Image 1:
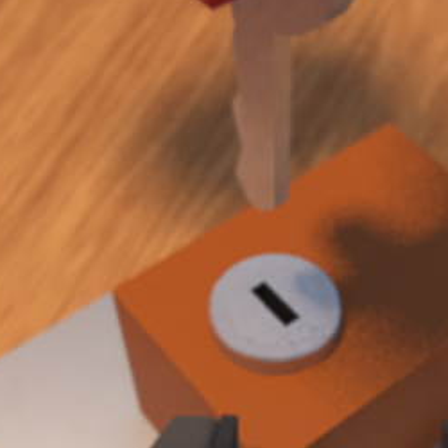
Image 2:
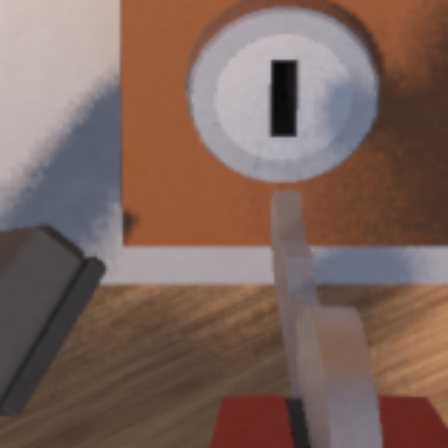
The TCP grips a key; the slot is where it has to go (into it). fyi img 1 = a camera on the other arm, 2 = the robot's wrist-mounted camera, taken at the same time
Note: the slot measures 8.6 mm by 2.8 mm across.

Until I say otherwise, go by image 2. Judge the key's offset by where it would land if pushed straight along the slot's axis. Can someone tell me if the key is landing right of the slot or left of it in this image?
It's landing left of it.
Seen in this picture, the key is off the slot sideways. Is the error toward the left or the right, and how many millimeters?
Toward the left, 2.1 mm
